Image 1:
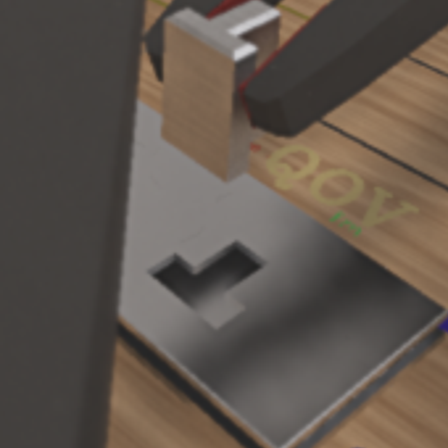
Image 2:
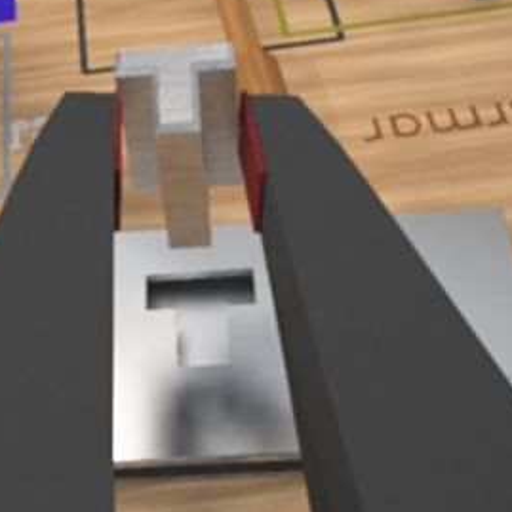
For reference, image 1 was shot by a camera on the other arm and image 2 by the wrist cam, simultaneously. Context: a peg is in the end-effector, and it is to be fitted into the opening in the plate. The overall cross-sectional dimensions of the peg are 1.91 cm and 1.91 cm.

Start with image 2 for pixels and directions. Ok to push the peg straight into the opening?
Yes. It's lined up and straight, so slide it straight in.
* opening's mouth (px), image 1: (217, 274)
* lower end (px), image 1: (226, 145)
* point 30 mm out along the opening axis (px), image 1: (224, 159)
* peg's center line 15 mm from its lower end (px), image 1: (230, 82)
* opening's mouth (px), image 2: (201, 316)
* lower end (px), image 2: (189, 208)
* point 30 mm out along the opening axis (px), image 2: (190, 218)
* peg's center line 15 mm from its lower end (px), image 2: (182, 149)
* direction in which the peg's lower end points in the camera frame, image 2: [0.12, 0.70, 0.70]
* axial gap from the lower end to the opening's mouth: 33.4 mm
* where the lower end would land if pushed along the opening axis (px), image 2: (201, 318)
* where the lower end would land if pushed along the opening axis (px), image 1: (218, 273)
